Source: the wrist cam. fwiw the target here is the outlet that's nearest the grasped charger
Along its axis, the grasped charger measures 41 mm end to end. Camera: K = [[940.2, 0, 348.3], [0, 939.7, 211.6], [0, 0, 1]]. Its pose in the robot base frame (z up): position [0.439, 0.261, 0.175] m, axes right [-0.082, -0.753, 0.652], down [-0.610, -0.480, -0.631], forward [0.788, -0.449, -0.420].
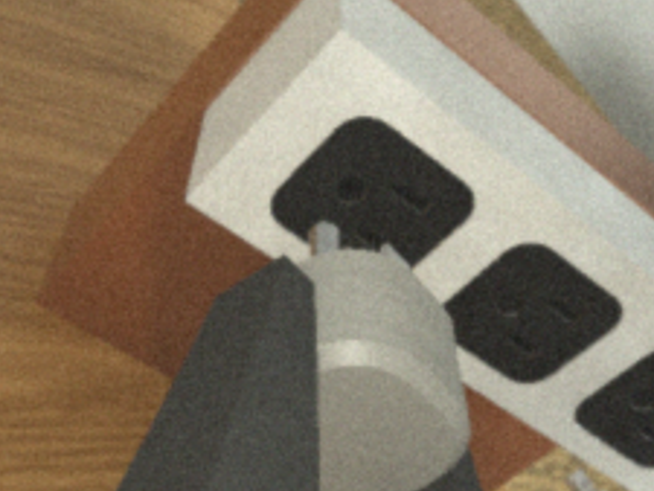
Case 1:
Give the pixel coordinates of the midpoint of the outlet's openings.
(372, 206)
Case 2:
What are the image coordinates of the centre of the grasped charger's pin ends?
(345, 255)
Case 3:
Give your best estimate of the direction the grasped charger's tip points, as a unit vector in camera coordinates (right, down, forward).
[-0.02, -0.56, 0.83]
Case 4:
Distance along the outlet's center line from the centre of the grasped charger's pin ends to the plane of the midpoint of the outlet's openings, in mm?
31.6 mm
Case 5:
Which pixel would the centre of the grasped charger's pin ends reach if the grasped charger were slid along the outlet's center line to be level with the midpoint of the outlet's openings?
(343, 157)
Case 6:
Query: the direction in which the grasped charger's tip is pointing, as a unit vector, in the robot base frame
[1.00, -0.08, -0.01]
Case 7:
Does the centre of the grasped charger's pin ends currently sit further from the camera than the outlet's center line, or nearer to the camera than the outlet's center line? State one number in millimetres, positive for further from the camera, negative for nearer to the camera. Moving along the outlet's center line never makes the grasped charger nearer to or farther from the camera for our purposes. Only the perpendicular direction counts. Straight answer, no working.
-11.8
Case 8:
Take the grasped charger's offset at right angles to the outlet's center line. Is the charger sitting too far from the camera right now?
No
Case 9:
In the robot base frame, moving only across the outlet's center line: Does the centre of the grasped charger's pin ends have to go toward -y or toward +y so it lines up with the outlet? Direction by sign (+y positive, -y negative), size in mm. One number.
-11.9
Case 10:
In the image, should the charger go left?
No
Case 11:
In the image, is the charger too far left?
Yes
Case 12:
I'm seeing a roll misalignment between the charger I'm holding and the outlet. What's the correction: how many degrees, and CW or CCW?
12° CCW
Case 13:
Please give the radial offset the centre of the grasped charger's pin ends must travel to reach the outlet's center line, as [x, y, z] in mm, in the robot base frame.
[-1.1, -11.9, -5.0]
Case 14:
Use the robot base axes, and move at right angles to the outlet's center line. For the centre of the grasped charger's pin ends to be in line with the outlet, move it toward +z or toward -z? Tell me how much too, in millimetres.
-z, 5.0 mm
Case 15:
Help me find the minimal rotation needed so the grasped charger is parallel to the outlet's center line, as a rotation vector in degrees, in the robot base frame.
[0, 0, 0]
